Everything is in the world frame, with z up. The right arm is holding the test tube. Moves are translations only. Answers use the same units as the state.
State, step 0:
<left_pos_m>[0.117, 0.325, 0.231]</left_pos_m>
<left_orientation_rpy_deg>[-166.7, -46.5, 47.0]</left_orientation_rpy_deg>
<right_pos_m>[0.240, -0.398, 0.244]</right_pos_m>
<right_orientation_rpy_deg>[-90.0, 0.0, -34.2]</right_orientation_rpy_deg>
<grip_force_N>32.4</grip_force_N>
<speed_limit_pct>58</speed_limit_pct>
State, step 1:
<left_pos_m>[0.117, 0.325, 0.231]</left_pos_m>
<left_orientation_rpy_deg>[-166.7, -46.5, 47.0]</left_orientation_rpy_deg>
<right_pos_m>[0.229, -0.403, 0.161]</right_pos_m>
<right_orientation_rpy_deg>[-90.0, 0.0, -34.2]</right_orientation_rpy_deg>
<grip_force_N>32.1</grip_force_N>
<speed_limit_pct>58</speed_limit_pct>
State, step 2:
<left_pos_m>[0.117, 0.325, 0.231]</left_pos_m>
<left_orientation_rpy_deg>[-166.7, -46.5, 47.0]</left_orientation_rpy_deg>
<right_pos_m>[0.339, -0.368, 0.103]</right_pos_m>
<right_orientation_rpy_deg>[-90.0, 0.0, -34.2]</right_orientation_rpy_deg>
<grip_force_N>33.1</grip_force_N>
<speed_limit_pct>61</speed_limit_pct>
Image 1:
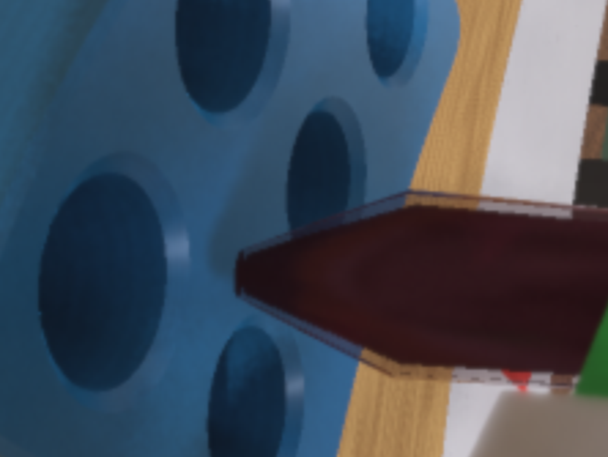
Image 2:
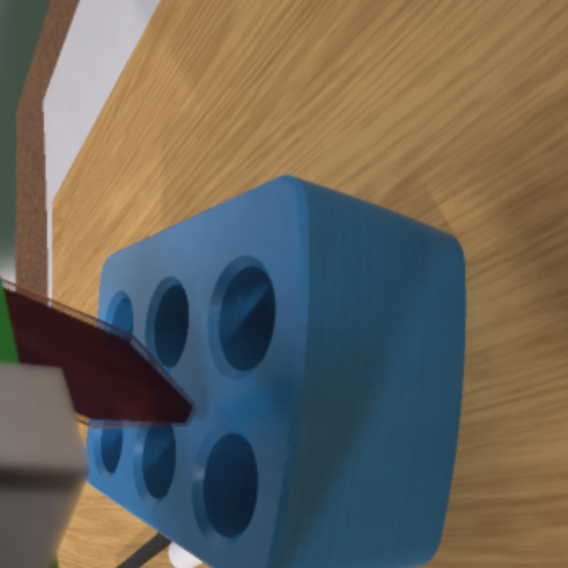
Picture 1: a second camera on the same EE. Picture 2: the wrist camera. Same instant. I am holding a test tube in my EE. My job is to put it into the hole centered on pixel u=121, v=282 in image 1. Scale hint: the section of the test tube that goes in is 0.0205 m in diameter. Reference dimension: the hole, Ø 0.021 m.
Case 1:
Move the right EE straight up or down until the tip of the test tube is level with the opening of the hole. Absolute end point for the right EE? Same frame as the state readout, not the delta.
[0.339, -0.368, 0.098]
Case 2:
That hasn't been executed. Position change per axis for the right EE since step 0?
[0.099, 0.030, -0.141]
